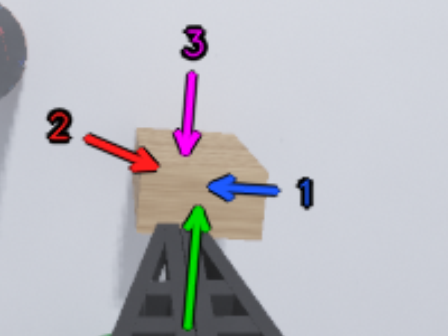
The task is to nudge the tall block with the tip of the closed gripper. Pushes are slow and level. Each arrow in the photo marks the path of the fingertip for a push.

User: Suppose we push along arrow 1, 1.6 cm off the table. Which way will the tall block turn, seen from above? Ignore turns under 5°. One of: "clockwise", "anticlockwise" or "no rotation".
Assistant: clockwise
